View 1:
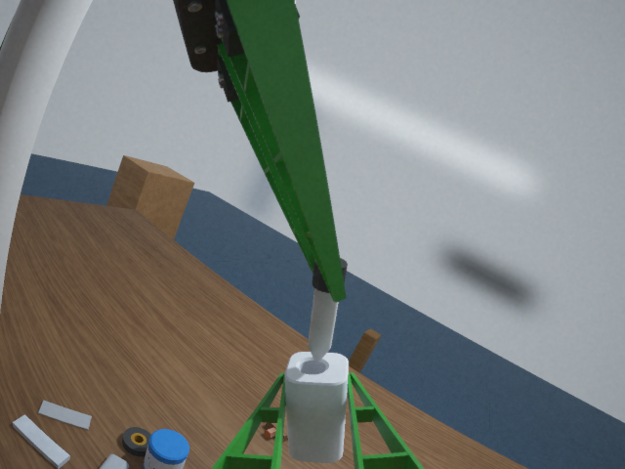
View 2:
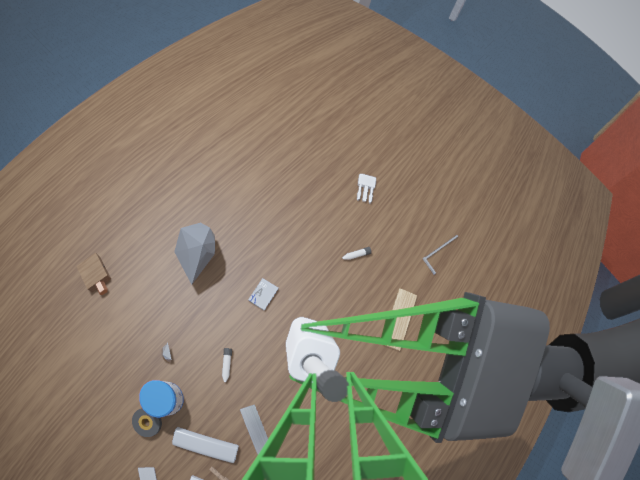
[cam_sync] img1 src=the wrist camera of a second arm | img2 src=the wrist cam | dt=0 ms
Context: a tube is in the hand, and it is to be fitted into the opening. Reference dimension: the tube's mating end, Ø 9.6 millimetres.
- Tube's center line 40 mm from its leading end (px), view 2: (331, 384)
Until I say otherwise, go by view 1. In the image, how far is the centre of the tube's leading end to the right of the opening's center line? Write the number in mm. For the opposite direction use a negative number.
1.9
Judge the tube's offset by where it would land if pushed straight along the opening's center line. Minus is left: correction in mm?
-1.9 mm
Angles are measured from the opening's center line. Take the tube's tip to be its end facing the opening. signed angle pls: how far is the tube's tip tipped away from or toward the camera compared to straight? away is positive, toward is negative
+8°
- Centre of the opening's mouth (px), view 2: (312, 364)
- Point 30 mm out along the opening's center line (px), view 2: (319, 387)
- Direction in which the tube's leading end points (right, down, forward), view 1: [-0.10, 0.94, 0.34]
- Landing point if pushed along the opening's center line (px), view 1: (317, 362)
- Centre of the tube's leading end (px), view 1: (317, 360)
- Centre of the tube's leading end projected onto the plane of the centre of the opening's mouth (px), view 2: (308, 360)
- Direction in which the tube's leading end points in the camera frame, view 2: [-0.27, 0.07, 0.96]
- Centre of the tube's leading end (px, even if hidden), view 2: (308, 361)
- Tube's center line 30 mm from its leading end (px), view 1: (325, 300)
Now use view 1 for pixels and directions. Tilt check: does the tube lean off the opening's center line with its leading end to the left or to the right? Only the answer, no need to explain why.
Left
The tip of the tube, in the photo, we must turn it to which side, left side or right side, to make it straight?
right
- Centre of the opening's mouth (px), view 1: (312, 365)
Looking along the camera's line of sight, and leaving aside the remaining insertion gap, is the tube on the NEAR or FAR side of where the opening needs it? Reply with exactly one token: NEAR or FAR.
FAR
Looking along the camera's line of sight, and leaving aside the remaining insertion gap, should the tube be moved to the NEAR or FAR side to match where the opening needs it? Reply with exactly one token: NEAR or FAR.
NEAR
